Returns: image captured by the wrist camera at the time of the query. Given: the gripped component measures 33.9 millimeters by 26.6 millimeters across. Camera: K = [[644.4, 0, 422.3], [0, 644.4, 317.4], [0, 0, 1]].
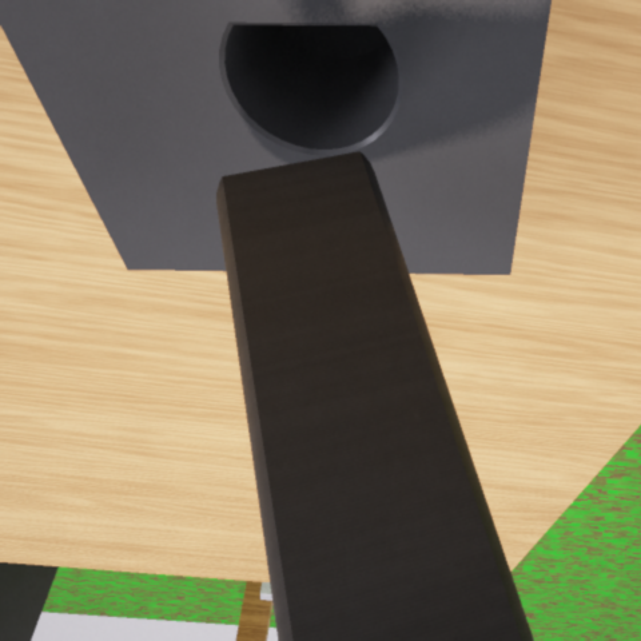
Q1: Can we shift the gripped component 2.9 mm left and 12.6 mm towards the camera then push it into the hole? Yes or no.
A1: No. Tilt the gripped component's tail end 18° left, pivoting on its tip. Then make that move, and guide it straight in.
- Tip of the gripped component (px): [299, 197]
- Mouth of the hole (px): [312, 80]
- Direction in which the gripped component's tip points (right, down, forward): [-0.27, -0.80, 0.54]
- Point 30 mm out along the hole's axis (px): [291, 164]
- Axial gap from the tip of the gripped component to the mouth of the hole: 24.5 mm
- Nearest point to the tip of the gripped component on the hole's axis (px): [295, 147]
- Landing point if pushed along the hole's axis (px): [314, 130]
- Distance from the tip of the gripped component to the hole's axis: 12.9 mm
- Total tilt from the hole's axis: 18°
